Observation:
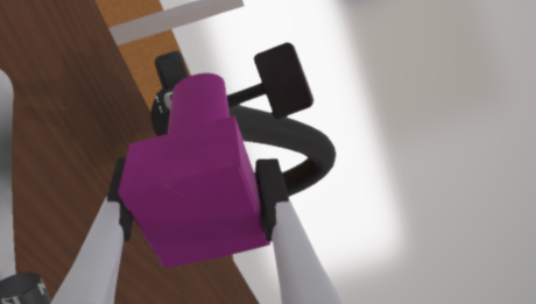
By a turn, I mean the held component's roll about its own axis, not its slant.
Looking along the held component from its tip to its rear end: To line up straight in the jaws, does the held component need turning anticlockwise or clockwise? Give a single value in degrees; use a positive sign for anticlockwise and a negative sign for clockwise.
19
